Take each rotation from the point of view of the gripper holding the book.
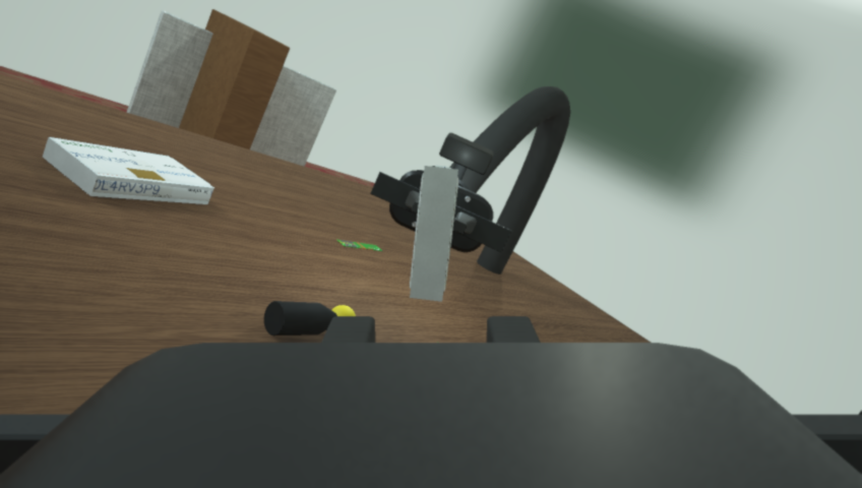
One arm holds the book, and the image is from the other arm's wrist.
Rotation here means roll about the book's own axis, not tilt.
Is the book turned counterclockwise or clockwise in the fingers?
Clockwise
